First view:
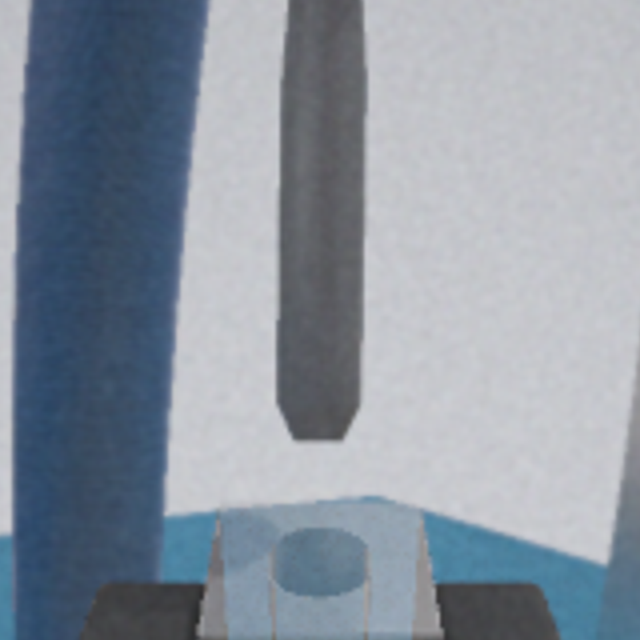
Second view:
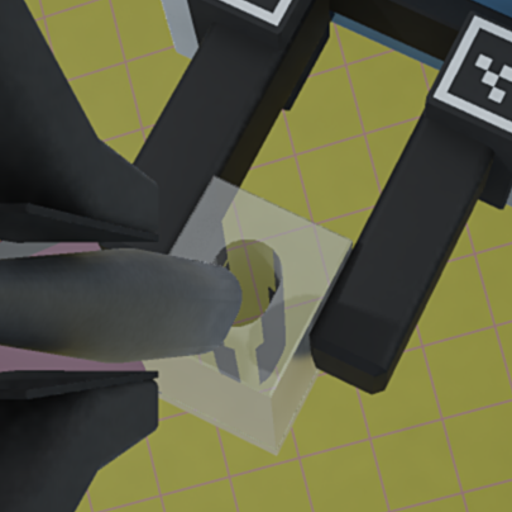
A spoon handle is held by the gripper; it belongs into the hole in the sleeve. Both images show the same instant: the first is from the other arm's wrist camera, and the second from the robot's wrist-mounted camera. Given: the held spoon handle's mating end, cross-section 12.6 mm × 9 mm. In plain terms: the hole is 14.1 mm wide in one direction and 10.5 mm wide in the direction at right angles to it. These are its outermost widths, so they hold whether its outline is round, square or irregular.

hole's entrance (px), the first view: (320, 560)
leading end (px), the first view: (318, 439)
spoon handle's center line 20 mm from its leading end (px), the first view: (321, 254)
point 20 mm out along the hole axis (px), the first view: (320, 383)
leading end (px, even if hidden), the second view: (210, 309)
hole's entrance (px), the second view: (241, 282)
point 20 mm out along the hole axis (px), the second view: (234, 232)
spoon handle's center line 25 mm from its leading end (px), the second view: (159, 307)
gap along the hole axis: 10 mm
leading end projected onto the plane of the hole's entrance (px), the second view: (215, 331)
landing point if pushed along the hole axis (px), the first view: (318, 522)

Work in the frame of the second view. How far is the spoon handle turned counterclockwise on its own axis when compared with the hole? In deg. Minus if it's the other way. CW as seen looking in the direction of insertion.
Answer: -1.4

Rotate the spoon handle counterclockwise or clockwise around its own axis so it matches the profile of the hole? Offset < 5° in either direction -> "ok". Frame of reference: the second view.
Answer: ok

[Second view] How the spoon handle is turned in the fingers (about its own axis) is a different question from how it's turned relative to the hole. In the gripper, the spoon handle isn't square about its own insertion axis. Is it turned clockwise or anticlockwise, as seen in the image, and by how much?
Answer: clockwise, 26.5°

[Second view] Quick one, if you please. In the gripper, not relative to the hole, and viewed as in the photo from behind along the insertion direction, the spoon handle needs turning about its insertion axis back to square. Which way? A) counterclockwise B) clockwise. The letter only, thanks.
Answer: A

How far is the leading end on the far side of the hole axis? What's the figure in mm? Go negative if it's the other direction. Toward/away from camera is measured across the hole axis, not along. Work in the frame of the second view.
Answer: -7

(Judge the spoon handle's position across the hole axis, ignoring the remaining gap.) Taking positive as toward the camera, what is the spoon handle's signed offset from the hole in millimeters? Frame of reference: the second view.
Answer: +7 mm

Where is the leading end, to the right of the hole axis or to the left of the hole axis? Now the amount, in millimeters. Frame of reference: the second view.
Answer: 5 mm left

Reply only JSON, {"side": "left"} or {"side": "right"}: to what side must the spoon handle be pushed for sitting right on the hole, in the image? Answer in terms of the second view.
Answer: {"side": "right"}

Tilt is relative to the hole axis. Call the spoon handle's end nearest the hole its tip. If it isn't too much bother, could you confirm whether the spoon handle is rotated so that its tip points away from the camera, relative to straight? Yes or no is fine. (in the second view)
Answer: Yes

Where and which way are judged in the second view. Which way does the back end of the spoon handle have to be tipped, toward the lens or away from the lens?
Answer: Away from the lens

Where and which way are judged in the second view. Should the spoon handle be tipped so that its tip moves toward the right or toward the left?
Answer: Its tip should move toward the left.

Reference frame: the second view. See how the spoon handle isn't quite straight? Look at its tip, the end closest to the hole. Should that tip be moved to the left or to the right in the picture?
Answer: Left

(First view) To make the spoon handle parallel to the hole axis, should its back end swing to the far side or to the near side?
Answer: near side

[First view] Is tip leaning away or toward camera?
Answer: toward

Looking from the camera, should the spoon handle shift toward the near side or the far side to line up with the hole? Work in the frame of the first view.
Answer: Near side
